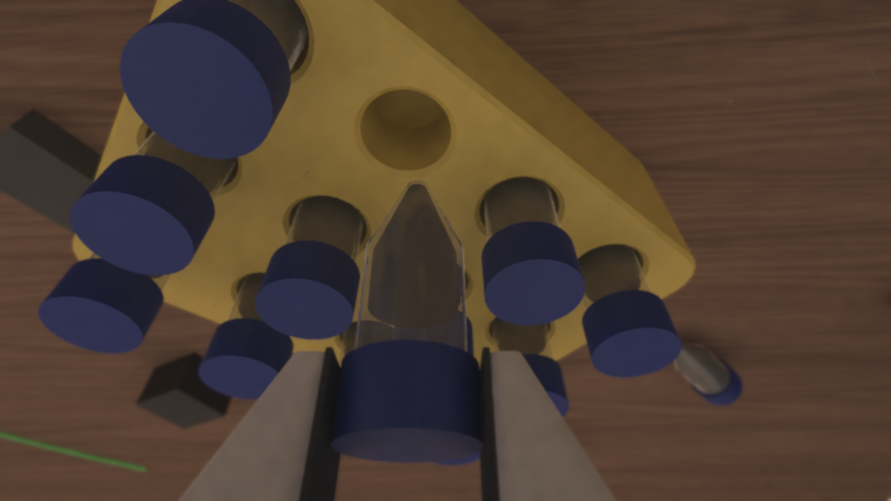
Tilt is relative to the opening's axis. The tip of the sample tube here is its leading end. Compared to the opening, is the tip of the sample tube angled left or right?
Left.
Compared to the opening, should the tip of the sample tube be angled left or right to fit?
Right.
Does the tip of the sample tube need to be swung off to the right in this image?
Yes.
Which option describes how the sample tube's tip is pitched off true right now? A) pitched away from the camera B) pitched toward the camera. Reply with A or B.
B
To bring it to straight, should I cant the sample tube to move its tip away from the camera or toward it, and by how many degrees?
Tip away from the camera, 12°
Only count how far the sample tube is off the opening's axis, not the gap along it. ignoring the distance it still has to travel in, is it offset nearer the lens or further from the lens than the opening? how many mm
further from the lens, 1.8 mm
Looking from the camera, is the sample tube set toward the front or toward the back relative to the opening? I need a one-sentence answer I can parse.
It is set toward the back.
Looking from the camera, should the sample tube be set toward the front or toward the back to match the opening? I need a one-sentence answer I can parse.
It should be set toward the front.
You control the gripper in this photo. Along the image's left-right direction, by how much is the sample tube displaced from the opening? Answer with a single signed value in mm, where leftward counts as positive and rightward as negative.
-3.9 mm
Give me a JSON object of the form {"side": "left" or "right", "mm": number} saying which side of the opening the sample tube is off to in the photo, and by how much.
{"side": "right", "mm": 3.9}
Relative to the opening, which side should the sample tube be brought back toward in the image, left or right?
Left
